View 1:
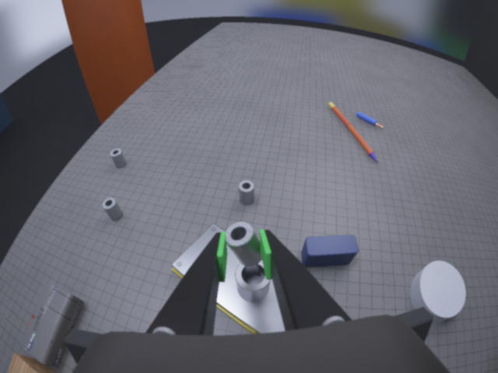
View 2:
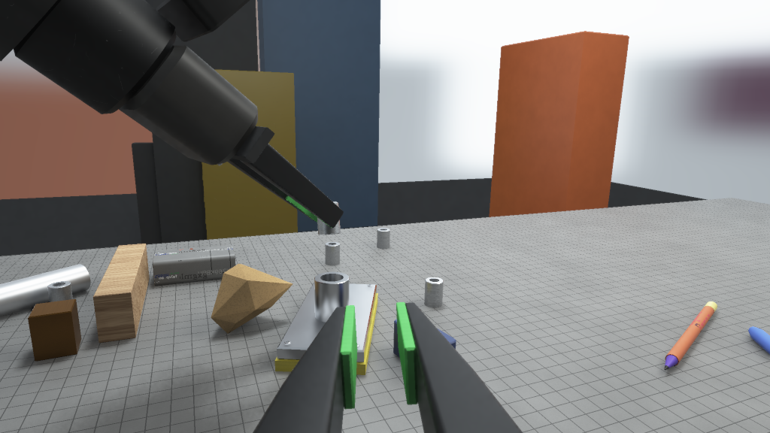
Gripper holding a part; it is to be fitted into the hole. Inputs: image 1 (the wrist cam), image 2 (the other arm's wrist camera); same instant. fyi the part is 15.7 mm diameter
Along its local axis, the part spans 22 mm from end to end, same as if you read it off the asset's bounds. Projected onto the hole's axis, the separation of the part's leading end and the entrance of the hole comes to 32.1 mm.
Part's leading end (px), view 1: (251, 254)
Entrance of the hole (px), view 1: (253, 273)
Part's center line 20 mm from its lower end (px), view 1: (239, 235)
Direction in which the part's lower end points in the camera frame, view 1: [0.30, 0.69, 0.66]
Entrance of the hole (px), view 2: (331, 277)
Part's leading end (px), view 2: (329, 234)
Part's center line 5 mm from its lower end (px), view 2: (329, 227)
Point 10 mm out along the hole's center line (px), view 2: (331, 264)
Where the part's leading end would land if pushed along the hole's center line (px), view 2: (329, 277)
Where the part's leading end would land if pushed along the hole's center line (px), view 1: (251, 275)

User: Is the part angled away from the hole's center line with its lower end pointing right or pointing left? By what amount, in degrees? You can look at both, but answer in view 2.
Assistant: Right, 4°

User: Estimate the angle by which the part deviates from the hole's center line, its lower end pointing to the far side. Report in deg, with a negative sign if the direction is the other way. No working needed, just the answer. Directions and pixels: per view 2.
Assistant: -17

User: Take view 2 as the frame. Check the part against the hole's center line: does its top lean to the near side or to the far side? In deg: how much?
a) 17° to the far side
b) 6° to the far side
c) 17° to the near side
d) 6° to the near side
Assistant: a

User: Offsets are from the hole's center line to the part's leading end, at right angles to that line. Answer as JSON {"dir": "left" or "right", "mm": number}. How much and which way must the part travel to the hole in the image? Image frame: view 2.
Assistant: {"dir": "right", "mm": 1.5}

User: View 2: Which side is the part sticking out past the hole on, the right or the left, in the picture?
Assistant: left

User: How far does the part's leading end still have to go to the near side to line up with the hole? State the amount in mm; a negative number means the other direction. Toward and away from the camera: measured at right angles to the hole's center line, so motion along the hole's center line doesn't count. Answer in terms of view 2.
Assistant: 0.9

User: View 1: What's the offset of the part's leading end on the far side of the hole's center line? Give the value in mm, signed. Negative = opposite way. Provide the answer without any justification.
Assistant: -0.9

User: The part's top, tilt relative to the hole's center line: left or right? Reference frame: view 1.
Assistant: Left

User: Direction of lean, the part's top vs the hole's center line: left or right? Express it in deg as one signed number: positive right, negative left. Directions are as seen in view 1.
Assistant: -17
